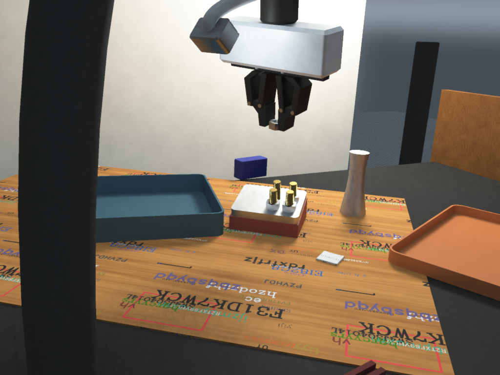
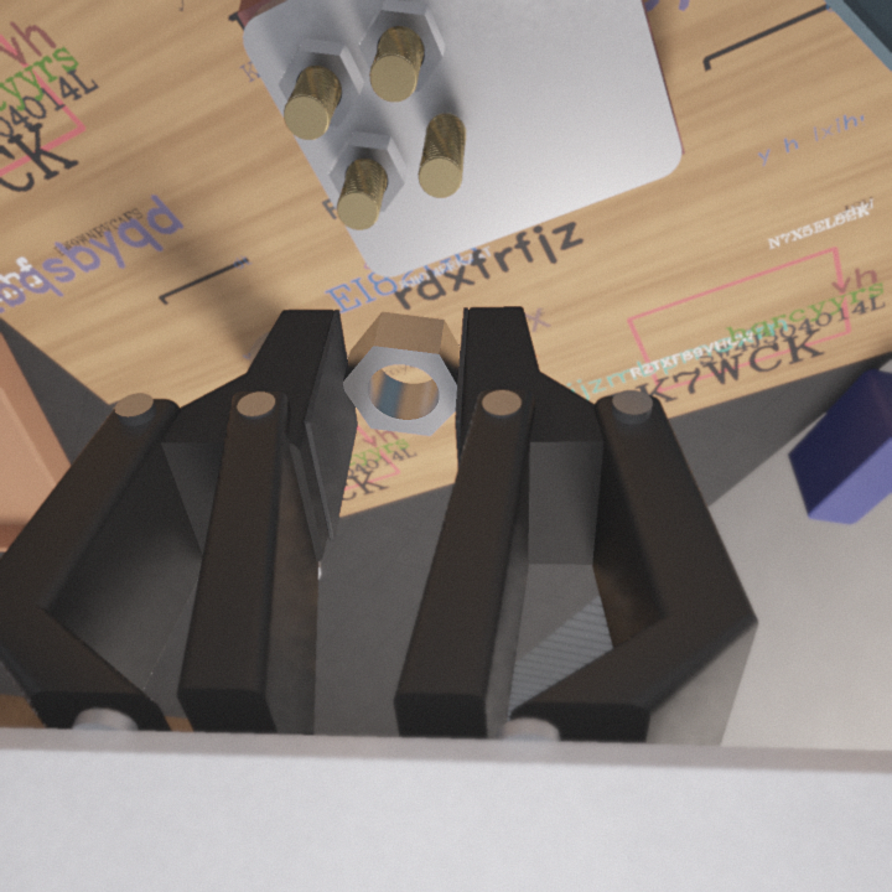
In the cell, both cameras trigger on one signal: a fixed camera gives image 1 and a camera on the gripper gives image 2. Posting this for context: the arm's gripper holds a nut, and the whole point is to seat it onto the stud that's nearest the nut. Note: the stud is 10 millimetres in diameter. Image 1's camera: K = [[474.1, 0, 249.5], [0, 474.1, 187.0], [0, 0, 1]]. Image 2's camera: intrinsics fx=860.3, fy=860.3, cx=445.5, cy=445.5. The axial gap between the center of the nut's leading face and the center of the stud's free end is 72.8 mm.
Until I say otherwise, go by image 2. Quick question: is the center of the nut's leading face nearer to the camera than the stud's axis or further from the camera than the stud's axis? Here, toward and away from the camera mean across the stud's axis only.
Nearer

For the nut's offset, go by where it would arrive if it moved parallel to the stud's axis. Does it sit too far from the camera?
No.

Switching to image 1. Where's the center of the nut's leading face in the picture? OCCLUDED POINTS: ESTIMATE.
(276, 128)

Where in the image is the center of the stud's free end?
(277, 181)

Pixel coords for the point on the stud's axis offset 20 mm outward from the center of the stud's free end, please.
(277, 167)

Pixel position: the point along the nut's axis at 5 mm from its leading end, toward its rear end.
(276, 124)

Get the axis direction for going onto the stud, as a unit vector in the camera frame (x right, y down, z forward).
[0.00, 0.89, 0.46]

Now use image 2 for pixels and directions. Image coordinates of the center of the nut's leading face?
(410, 356)

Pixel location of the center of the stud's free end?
(439, 178)

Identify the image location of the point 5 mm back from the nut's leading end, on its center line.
(406, 377)

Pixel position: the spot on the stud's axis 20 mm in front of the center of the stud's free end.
(433, 222)

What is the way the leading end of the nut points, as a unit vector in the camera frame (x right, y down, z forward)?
[0.09, -0.70, 0.71]

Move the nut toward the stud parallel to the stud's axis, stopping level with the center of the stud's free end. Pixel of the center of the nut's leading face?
(440, 155)

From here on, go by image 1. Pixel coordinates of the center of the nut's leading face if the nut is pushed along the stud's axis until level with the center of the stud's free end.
(274, 182)

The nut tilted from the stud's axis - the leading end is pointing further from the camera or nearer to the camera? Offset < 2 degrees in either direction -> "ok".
ok
